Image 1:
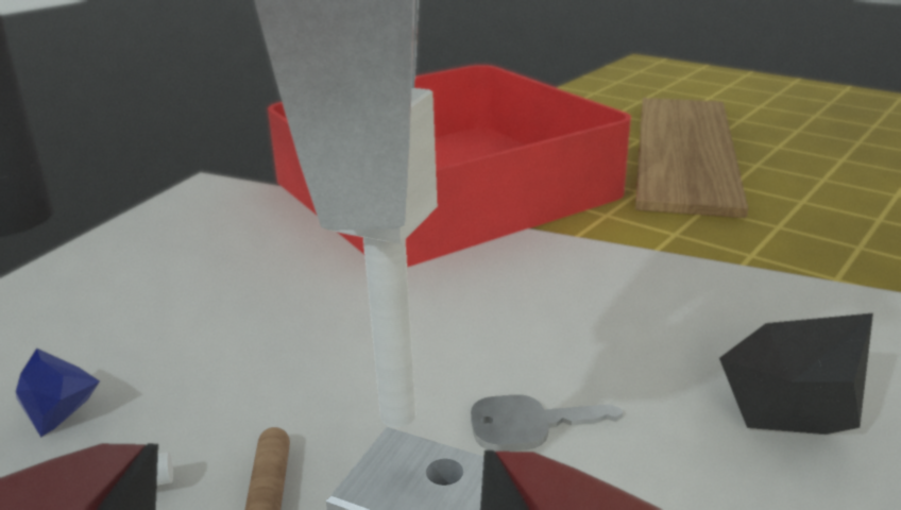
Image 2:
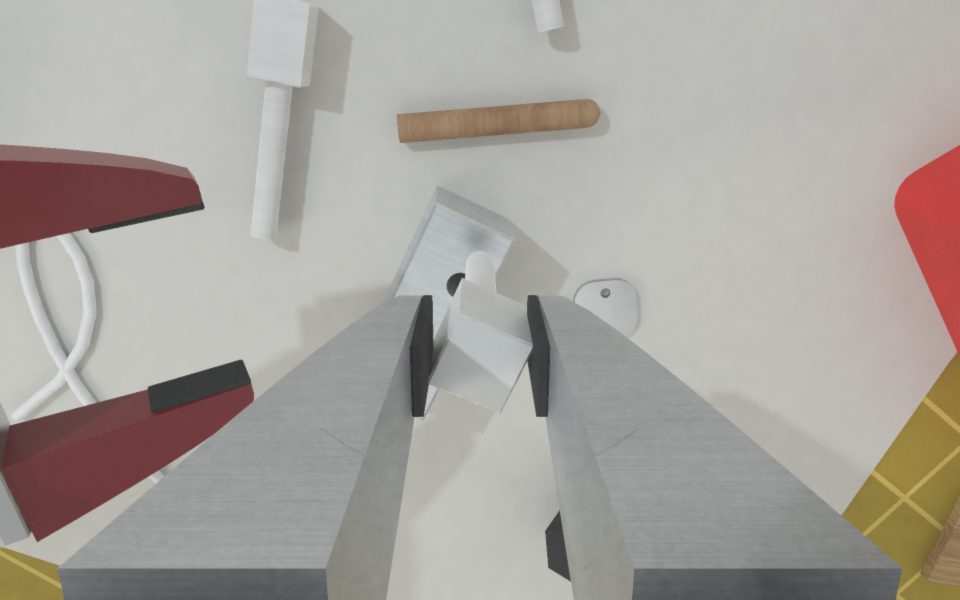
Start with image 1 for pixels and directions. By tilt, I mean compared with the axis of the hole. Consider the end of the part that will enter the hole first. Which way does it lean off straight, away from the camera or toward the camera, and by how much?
Away from the camera, 2°

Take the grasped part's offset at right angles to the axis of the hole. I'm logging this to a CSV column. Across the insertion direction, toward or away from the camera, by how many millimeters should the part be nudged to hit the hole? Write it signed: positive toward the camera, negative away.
6.8

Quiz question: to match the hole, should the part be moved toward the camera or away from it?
Toward it

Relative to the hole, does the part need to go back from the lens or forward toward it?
Forward toward the lens, 6.8 mm.

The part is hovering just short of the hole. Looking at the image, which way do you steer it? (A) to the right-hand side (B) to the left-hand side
A
